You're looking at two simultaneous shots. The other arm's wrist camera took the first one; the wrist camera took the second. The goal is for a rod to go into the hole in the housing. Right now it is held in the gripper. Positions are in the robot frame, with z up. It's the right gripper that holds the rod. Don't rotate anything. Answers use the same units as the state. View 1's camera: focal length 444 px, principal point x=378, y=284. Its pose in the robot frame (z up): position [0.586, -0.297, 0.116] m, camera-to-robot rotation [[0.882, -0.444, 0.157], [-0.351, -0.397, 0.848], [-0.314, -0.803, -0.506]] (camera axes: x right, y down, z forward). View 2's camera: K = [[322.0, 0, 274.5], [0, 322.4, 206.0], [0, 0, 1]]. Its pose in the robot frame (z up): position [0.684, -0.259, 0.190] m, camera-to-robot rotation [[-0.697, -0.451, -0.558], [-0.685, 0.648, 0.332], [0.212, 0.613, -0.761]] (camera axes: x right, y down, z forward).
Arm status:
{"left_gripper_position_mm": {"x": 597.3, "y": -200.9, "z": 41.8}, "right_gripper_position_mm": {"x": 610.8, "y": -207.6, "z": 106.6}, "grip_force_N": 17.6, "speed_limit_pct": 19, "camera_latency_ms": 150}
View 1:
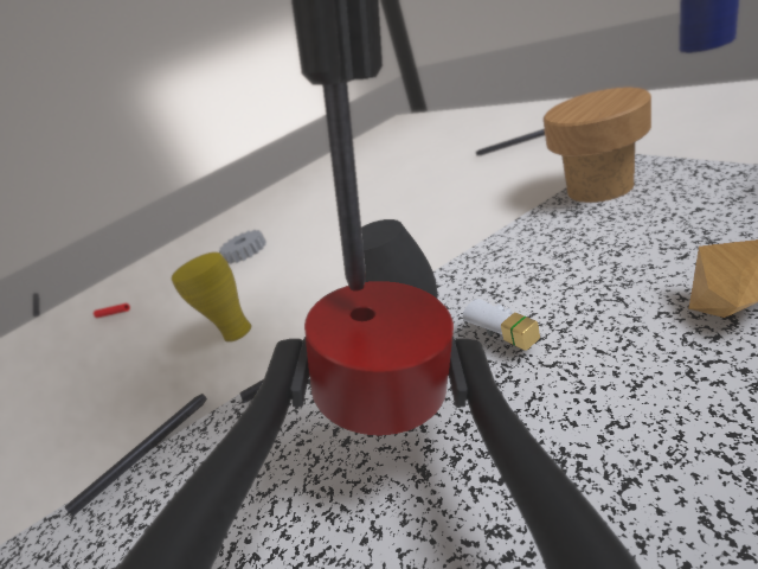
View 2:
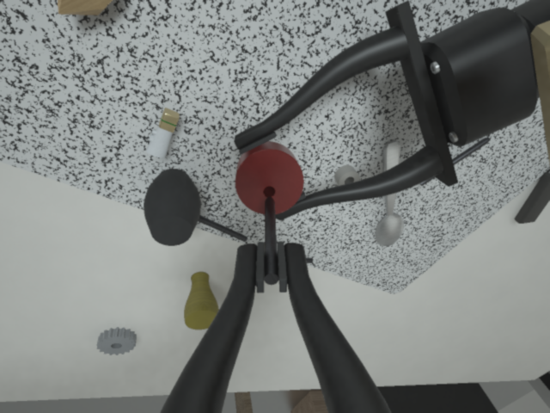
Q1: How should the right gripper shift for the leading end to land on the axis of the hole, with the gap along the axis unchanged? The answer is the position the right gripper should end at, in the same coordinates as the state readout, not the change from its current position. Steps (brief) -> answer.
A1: Now at {"x": 610.8, "y": -207.6, "z": 106.6}
Move by {"x": 0.8, "y": -1.3, "z": -0.4}
x: 610.8 + 0.8 = 611.6
y: -207.6 - 1.3 = -208.9
z: 106.6 - 0.4 = 106.2
=> {"x": 611.6, "y": -208.9, "z": 106.2}
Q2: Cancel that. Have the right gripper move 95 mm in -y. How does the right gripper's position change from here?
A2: {"x": 0.0, "y": -95.0, "z": 0.0}
